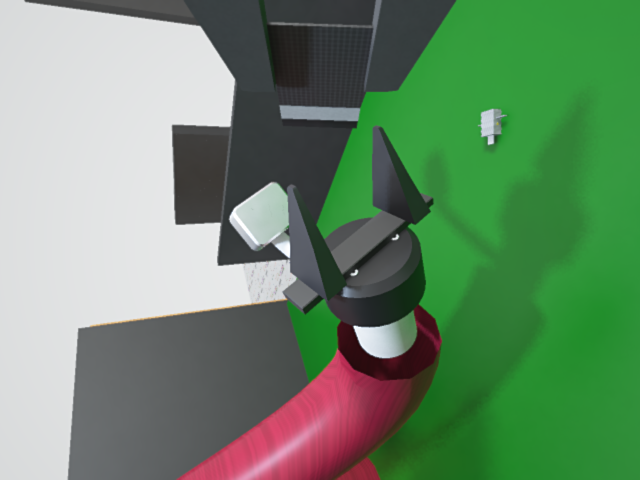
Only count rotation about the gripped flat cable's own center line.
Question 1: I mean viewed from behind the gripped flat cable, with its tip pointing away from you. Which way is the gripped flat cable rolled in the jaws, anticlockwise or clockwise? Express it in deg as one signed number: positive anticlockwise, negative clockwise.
-2.3
